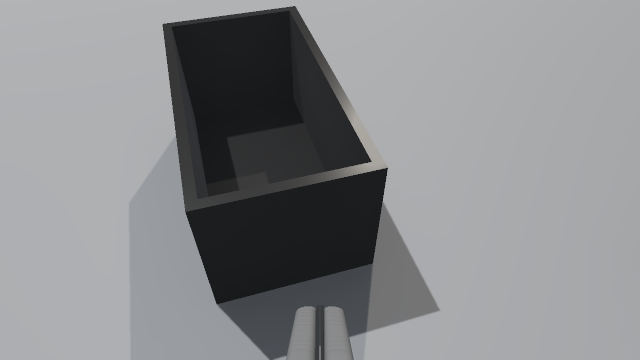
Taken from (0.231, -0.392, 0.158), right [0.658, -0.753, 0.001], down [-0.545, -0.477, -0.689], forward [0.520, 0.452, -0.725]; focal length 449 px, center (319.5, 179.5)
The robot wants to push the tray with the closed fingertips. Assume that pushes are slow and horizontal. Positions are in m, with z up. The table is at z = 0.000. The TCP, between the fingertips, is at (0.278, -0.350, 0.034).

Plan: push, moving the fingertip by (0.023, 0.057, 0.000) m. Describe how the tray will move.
It slides, and turns clockwise by about 10° (seen from above).

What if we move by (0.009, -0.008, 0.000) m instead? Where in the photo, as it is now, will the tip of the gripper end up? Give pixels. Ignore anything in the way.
(361, 309)

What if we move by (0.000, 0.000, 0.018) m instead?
(320, 282)
